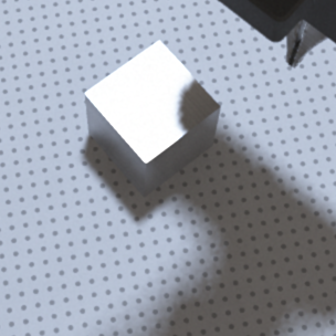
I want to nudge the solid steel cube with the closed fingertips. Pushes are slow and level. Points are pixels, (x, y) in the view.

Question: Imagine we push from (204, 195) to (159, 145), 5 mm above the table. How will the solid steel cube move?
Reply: It slides along with almost no turn.
